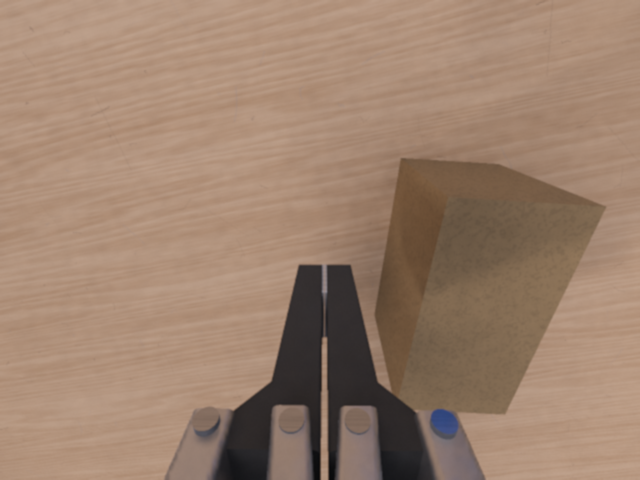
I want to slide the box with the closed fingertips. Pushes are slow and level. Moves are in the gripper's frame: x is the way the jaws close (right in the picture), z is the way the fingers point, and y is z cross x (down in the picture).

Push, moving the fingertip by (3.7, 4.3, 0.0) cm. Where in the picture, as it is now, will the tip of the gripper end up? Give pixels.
(411, 370)

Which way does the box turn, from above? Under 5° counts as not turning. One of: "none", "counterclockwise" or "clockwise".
counterclockwise

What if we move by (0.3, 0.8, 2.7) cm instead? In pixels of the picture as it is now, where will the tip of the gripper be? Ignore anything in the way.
(331, 268)

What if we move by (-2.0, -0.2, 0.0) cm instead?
(269, 280)

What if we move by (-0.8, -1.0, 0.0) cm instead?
(303, 261)

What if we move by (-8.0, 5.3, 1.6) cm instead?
(162, 356)

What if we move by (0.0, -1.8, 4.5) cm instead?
(324, 201)

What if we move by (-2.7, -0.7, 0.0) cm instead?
(250, 269)

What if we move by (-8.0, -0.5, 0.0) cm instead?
(105, 273)

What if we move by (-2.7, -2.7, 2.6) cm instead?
(258, 195)
